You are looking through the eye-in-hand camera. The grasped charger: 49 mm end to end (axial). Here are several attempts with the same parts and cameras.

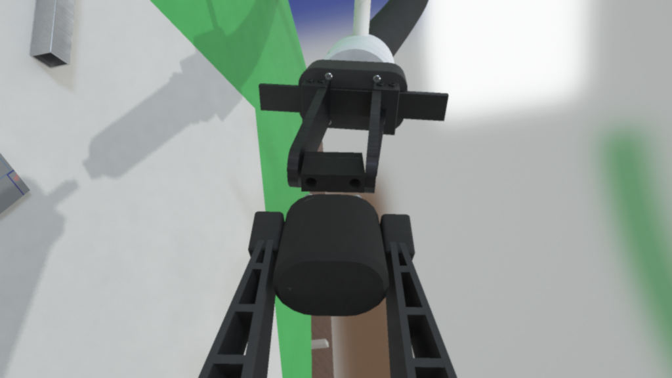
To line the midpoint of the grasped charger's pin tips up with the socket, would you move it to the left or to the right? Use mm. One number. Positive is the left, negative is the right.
0
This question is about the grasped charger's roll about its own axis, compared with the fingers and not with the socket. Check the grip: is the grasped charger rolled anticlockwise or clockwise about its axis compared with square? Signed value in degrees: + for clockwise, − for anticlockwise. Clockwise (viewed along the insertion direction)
0
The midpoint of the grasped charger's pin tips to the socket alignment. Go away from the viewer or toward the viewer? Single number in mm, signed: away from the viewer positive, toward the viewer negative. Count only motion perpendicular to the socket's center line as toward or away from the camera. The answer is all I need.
0
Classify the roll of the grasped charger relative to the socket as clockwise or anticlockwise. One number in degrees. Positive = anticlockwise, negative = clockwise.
0

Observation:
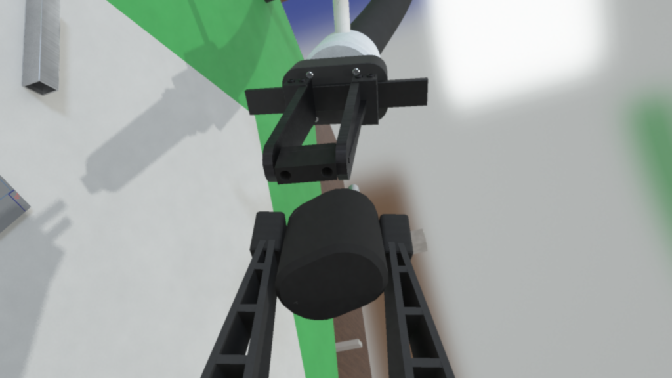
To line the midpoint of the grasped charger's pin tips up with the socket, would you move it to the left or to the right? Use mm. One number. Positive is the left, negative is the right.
+12
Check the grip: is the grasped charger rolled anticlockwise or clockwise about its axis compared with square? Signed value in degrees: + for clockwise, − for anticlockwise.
-32
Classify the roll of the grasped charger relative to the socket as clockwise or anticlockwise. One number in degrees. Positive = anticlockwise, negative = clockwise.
+25

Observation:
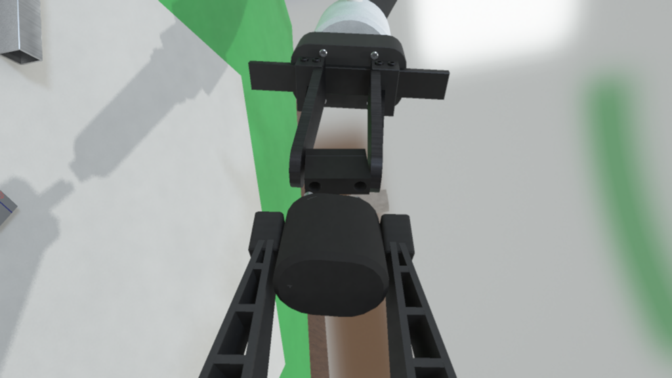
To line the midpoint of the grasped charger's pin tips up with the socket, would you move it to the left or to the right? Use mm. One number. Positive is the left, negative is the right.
-2
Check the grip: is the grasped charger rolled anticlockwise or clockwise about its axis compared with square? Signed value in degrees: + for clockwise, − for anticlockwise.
+5
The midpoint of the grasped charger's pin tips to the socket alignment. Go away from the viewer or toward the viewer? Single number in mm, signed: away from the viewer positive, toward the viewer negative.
0
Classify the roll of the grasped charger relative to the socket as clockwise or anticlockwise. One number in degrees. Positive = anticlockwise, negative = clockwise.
-5

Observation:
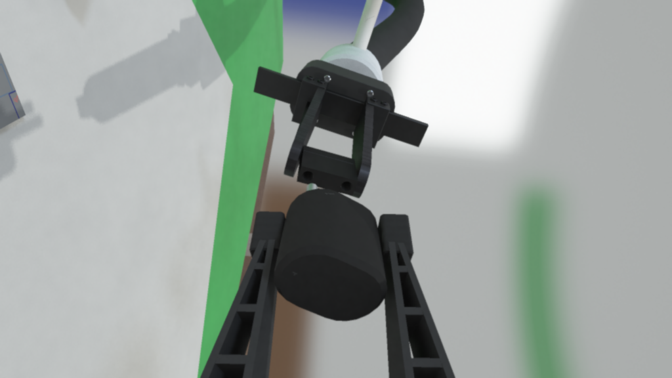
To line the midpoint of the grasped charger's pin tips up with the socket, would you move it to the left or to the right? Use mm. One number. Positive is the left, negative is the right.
+2
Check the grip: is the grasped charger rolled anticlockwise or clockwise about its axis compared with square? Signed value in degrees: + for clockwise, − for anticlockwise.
+30
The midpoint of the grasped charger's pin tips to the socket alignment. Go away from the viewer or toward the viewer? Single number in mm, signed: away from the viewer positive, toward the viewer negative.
+6
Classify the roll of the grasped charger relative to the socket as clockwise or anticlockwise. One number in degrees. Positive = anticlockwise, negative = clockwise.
-14

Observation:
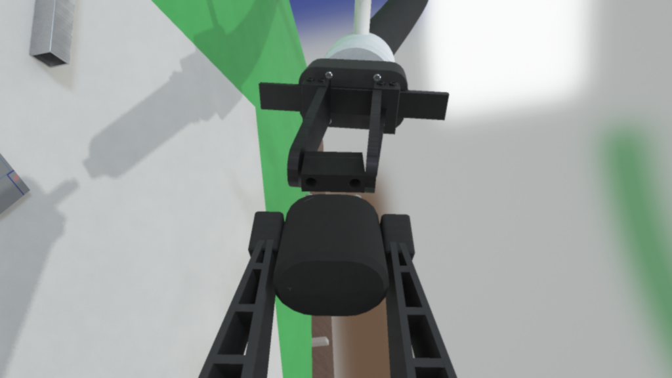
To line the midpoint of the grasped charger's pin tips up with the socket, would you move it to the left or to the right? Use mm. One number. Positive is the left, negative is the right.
0
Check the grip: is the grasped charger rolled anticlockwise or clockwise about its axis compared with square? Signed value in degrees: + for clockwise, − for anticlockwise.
0
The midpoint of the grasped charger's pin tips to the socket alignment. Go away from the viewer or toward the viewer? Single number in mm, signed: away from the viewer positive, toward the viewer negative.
0
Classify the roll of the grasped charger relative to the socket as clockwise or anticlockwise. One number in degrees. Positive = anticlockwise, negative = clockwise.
0

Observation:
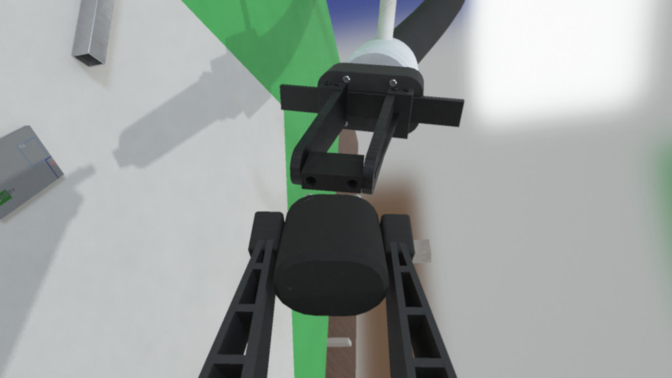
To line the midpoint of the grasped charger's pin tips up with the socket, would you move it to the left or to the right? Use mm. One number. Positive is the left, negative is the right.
+2
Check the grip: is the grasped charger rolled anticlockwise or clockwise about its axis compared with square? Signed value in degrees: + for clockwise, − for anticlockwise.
0
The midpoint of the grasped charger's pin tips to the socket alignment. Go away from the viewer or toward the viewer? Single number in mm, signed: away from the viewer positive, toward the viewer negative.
+4
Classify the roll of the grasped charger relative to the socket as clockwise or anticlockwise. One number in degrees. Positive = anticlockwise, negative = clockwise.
0
